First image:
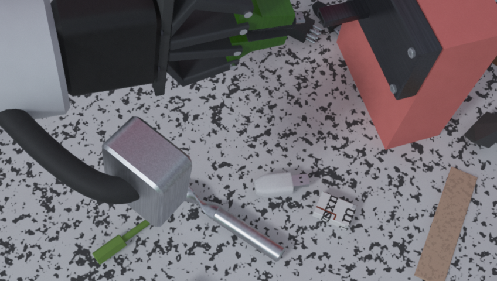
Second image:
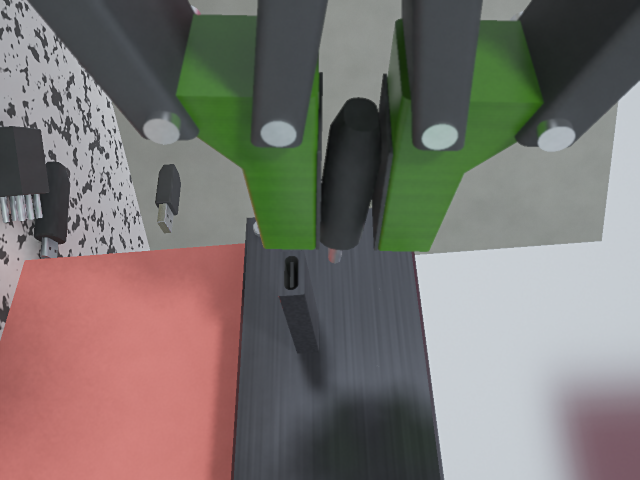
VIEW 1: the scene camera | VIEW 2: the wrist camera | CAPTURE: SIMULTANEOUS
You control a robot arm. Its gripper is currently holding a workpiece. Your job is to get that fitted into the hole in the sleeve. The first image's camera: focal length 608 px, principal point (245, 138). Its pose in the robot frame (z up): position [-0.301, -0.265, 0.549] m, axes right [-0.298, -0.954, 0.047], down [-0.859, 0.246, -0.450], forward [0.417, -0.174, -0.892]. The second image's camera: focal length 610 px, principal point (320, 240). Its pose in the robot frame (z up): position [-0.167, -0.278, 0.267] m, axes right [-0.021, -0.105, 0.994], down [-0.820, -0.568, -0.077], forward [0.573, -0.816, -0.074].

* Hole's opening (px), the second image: (291, 272)
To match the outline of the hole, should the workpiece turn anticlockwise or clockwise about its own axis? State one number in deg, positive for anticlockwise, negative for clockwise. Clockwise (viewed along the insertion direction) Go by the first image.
2
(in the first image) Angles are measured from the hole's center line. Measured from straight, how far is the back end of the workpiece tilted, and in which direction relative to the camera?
9°, toward the camera
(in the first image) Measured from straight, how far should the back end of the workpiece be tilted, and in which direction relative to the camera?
9°, away from the camera
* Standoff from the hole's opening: 15 mm
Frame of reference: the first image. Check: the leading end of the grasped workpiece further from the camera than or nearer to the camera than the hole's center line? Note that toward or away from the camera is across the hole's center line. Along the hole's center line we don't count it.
Nearer
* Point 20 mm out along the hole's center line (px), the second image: (276, 219)
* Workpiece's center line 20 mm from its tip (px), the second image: (347, 179)
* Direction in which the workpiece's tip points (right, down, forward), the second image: [-0.10, 0.58, 0.81]
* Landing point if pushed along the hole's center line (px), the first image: (326, 11)
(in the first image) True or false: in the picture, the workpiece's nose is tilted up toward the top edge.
False
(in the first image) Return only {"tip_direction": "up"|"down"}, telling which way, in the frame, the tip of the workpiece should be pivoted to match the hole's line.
{"tip_direction": "up"}
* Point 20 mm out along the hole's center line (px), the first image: (290, 24)
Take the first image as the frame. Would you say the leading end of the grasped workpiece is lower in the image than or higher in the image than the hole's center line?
Higher
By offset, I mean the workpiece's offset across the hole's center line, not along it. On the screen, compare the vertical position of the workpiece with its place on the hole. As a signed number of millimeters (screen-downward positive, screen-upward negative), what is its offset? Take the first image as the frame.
-3 mm
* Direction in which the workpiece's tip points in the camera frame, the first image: [0.93, -0.14, 0.35]
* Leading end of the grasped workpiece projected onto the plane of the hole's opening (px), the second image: (340, 284)
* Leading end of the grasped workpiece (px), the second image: (334, 246)
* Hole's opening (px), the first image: (321, 17)
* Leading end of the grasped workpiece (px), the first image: (302, 17)
